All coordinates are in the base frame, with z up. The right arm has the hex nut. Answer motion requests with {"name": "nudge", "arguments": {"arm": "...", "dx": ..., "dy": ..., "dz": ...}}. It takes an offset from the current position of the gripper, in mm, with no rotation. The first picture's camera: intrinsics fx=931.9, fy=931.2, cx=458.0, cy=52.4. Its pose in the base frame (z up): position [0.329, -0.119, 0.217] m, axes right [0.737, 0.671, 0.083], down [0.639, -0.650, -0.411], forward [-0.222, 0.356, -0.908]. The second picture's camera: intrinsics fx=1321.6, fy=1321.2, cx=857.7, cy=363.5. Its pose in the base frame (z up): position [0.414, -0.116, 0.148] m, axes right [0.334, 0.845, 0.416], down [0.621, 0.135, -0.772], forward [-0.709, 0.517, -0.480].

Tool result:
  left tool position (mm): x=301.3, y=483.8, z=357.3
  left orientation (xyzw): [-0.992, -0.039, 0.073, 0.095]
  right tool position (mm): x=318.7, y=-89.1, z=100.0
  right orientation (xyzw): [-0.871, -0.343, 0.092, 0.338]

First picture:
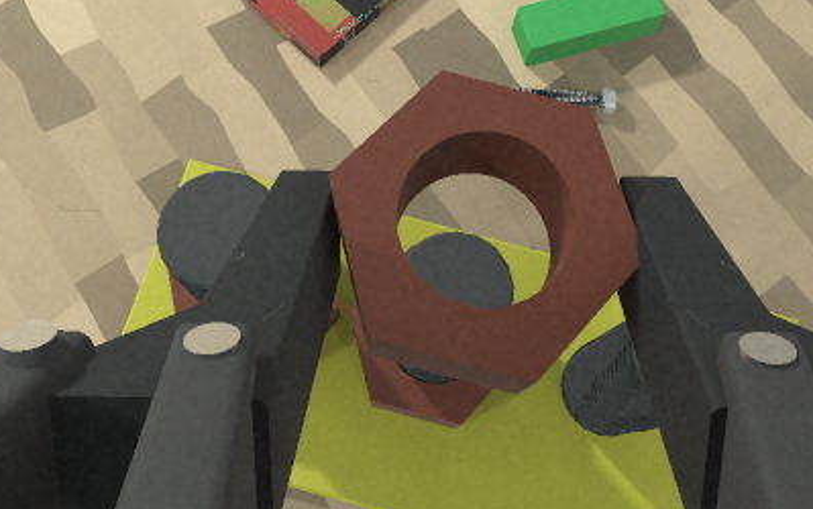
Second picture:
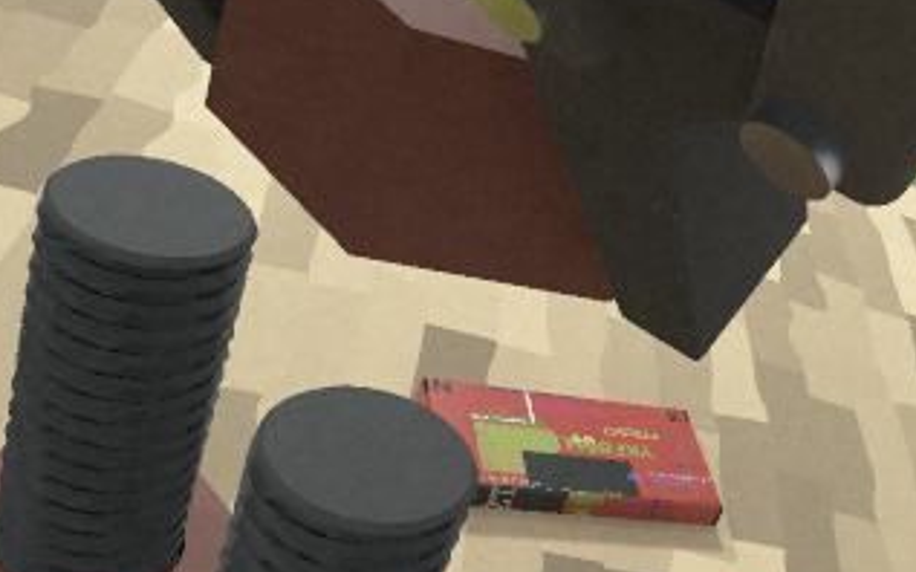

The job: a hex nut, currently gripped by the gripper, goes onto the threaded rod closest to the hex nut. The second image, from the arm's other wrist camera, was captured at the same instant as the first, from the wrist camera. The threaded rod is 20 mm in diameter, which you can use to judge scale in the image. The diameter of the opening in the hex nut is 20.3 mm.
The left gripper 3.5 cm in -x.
{"name": "nudge", "arguments": {"arm": "left", "dx": -35.0, "dy": 0.0, "dz": 0.0}}
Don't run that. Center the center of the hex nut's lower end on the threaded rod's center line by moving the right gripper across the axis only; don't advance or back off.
{"name": "nudge", "arguments": {"arm": "right", "dx": 0.0, "dy": 0.1, "dz": 0.0}}
